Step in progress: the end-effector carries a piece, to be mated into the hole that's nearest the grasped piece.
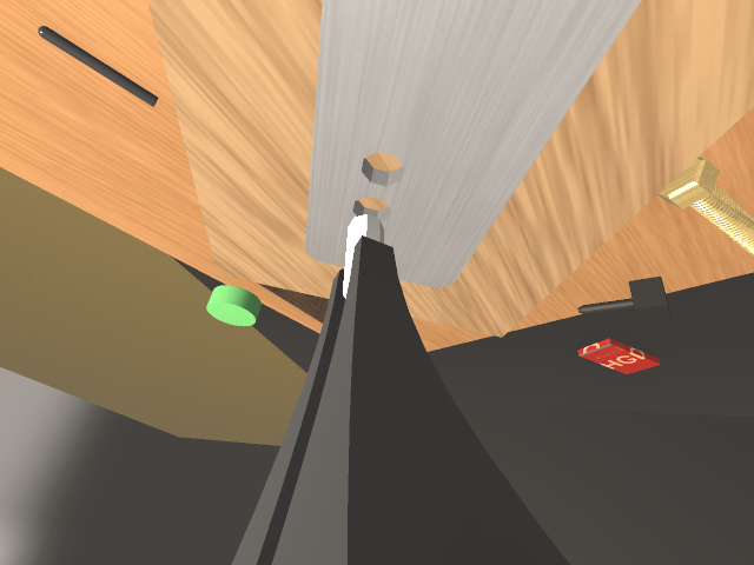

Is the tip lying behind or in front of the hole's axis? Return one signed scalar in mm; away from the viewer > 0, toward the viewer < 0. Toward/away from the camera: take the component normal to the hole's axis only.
-1.3
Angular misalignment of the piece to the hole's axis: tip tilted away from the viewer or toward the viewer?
away
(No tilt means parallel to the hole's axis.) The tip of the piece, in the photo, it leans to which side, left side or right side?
left
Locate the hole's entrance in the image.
[371, 210]
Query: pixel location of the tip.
[366, 228]
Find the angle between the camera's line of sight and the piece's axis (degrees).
40°
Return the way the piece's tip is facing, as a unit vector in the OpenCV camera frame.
[0.01, -0.73, 0.68]
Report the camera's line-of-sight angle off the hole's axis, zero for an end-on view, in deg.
48°
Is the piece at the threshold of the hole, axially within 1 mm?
no
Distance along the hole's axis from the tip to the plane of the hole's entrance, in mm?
8.6 mm
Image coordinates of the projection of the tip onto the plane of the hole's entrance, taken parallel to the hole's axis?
[370, 207]
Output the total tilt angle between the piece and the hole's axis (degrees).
13°
